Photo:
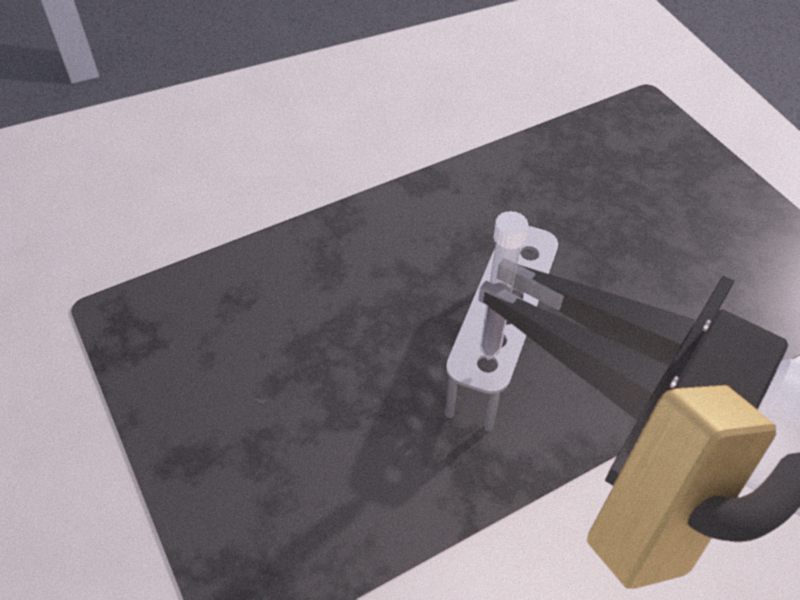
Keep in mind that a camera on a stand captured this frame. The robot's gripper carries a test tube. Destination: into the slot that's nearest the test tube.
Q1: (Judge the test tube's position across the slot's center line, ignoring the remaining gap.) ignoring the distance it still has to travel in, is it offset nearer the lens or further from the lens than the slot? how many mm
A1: nearer the lens, 2 mm
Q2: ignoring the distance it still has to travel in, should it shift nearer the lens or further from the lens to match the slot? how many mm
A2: further from the lens, 2 mm
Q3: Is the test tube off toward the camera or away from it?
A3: toward
